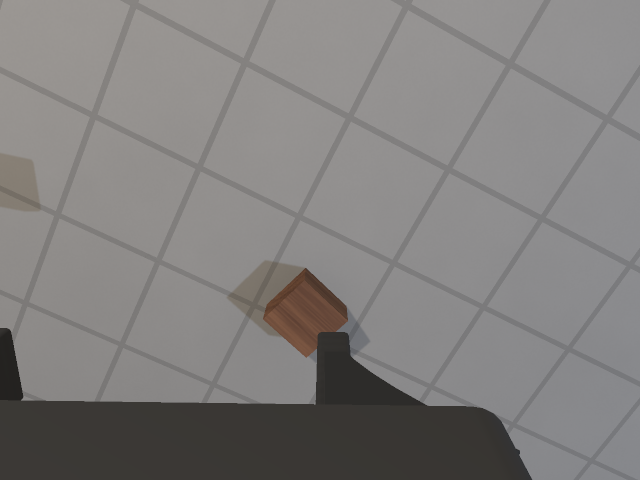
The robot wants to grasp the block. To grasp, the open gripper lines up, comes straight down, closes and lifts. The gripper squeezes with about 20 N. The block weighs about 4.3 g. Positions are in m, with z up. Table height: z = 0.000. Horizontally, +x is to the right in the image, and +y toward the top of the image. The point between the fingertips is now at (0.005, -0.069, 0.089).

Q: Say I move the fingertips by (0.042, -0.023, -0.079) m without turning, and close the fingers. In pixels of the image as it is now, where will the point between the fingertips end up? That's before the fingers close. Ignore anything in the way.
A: (343, 310)

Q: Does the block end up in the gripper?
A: Yes

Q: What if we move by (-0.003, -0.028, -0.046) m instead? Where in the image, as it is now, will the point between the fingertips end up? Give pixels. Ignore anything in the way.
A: (207, 365)

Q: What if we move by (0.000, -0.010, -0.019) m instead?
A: (192, 360)

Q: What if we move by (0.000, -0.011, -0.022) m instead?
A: (195, 359)

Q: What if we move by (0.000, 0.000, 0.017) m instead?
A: (141, 411)

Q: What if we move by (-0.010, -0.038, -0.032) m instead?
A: (178, 419)

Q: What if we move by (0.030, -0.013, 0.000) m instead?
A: (303, 414)

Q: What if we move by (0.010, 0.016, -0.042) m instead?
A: (239, 243)
